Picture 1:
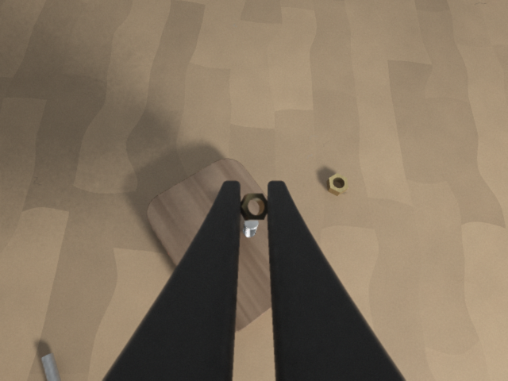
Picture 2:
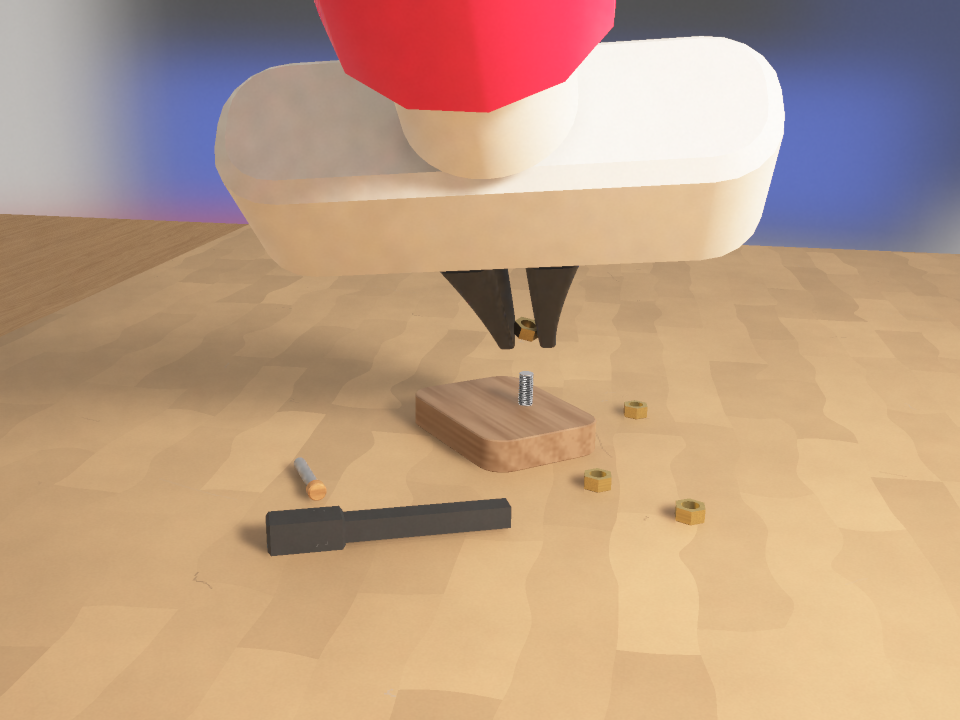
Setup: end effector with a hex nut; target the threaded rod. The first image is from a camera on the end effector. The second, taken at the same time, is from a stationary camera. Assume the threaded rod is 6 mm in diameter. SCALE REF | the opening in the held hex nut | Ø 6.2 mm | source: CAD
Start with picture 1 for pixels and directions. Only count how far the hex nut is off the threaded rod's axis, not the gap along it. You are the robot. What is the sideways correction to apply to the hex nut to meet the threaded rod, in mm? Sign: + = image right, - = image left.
+1.3 mm
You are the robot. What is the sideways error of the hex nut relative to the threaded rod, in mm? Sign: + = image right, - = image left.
-1.3 mm
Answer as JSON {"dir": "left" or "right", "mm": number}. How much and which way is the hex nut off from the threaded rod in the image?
{"dir": "left", "mm": 1.3}
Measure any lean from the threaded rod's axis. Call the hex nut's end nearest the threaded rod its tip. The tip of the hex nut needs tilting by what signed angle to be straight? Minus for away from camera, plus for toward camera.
+8.8°
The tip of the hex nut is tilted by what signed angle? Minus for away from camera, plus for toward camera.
-8.8°
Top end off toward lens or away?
toward
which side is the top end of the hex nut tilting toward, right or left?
right
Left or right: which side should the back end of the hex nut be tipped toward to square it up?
Left
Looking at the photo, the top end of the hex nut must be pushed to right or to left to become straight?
left
